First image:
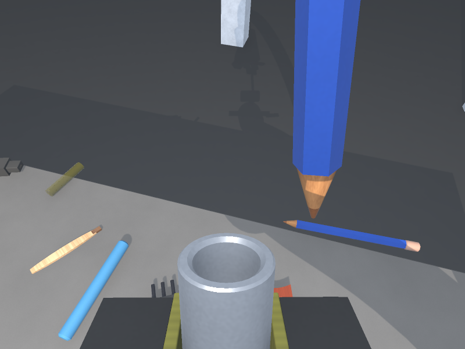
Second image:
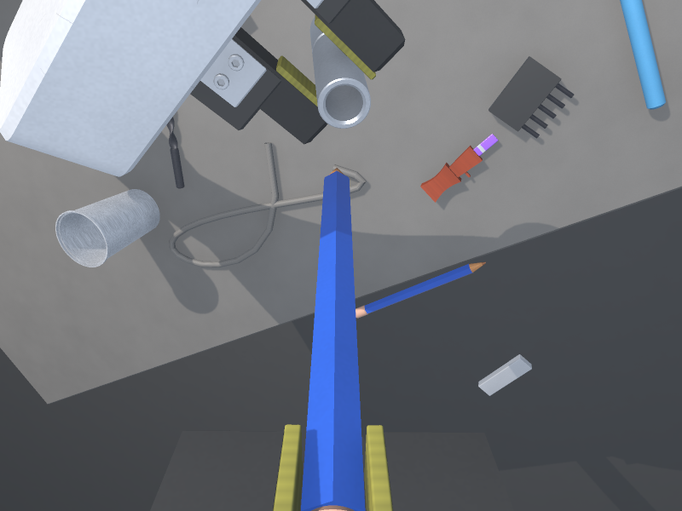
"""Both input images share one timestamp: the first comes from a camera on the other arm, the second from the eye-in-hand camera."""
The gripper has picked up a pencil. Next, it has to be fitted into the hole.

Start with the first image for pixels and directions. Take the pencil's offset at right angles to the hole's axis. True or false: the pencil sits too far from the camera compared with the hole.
True
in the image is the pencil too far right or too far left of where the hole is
too far right
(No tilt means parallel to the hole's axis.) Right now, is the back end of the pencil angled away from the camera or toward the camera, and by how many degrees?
Toward the camera, 13 degrees
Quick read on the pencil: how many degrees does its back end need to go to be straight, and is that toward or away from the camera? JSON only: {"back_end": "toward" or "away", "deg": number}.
{"back_end": "away", "deg": 13}
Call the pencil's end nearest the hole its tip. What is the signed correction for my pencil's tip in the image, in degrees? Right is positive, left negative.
-3°
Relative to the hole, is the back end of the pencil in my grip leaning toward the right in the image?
No
